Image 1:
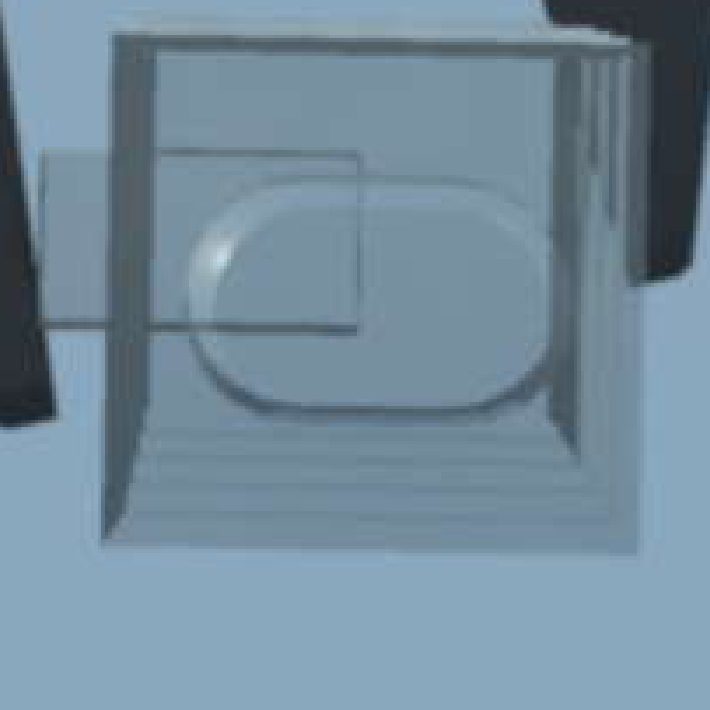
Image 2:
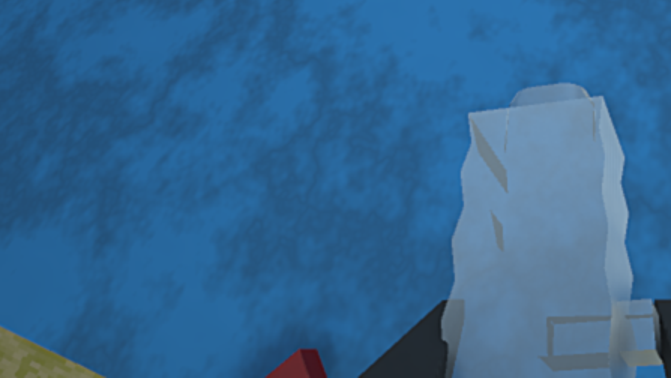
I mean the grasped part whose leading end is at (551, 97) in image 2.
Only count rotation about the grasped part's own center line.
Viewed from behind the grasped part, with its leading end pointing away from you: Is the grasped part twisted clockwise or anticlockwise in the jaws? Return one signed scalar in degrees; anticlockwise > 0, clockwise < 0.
14
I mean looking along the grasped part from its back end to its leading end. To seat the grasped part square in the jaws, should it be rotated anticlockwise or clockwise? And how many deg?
Clockwise, 14 deg
